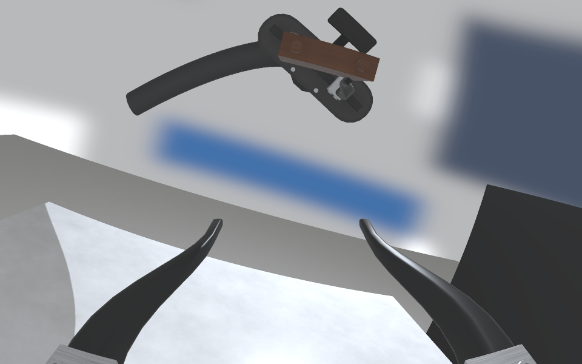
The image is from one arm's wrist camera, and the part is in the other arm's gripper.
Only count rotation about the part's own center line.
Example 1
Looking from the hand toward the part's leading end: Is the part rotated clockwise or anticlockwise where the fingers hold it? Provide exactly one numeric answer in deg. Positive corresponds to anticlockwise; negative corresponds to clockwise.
-28.6
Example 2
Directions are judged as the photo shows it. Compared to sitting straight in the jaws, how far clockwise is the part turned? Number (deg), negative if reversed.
-28.6
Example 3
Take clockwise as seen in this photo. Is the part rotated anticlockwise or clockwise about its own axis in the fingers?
anticlockwise
